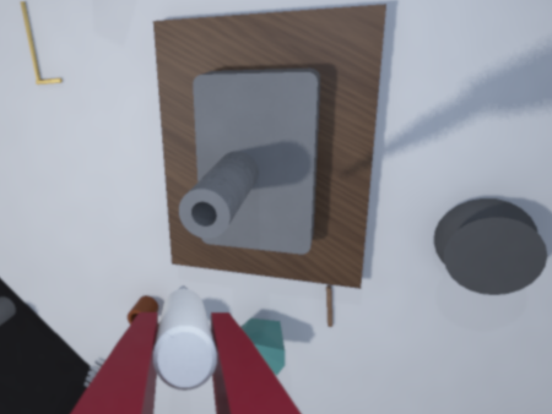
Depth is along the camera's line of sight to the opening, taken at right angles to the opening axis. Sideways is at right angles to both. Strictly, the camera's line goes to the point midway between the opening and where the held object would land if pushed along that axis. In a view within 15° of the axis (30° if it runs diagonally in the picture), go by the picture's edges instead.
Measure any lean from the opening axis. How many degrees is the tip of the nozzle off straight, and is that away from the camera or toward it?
32°, away from the camera
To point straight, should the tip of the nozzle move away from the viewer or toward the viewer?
toward
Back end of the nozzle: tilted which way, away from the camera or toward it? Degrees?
Toward the camera, 32°
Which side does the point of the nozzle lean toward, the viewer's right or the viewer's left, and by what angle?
The viewer's left, 3°
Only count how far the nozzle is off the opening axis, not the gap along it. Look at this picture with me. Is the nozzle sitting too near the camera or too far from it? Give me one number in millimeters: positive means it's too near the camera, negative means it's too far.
-12.9 mm
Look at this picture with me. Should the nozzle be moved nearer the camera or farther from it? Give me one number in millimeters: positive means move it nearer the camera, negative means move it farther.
+12.9 mm
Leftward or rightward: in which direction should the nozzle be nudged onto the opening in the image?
Leftward
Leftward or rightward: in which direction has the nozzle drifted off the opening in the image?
Rightward
